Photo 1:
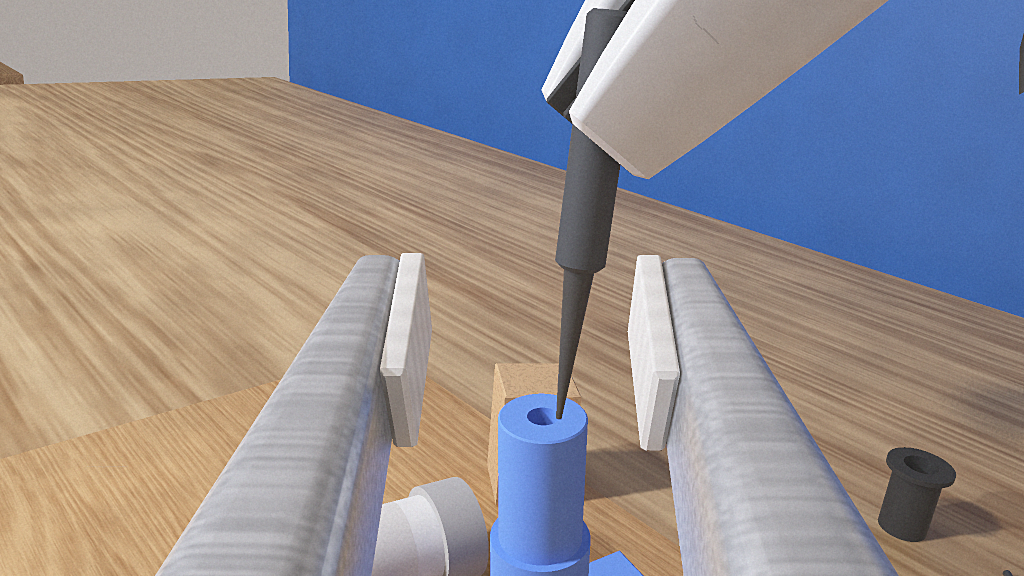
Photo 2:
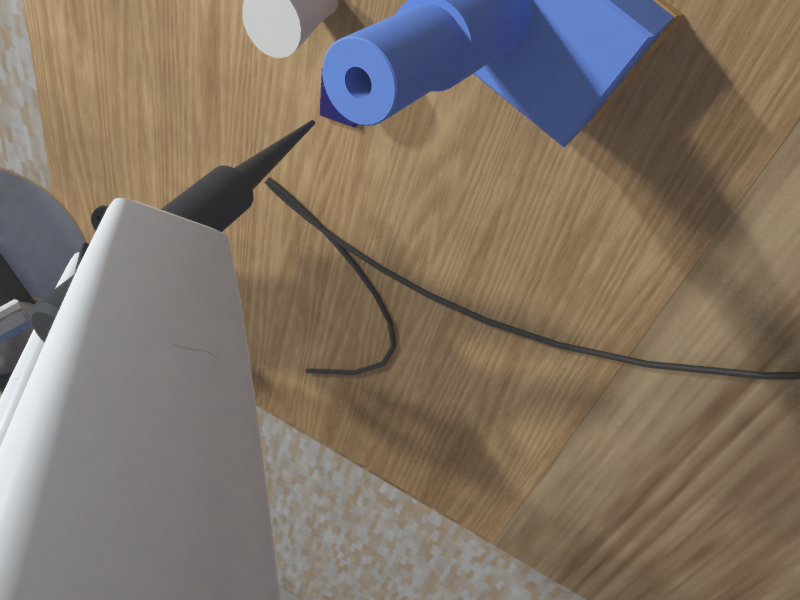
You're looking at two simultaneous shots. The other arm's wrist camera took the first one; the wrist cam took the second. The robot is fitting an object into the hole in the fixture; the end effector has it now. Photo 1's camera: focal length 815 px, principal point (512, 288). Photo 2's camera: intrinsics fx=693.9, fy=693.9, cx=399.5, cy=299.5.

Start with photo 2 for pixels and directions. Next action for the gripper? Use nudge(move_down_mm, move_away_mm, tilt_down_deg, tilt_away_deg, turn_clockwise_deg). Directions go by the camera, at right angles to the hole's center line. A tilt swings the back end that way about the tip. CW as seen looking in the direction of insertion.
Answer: nudge(-2.8, -11.4, -6, 6, 0)

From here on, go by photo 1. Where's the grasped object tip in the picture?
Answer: (558, 418)

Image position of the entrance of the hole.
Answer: (543, 416)

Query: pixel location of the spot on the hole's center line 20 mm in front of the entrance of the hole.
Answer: (544, 336)

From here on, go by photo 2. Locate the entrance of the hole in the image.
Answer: (358, 83)

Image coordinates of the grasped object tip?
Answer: (312, 122)

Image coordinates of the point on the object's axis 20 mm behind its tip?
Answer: (267, 159)

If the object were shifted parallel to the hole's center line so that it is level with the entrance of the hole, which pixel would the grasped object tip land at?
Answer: (330, 112)

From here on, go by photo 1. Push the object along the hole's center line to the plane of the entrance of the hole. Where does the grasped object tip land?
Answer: (557, 446)
